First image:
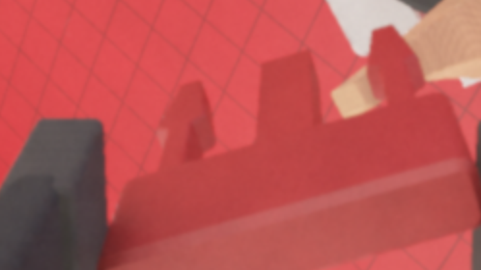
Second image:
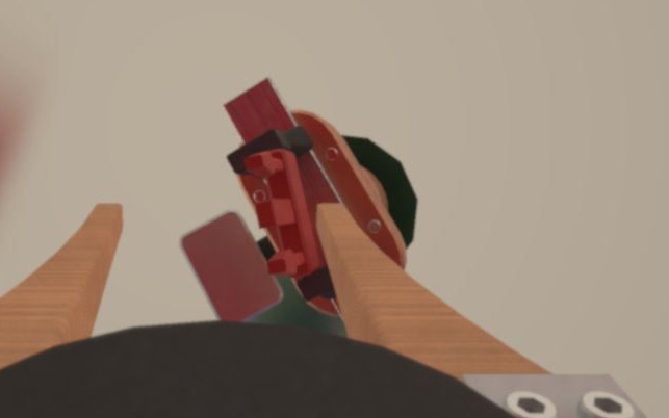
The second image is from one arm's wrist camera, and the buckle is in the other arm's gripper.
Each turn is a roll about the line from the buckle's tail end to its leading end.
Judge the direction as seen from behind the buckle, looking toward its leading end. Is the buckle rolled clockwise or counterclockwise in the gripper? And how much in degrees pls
17° counterclockwise
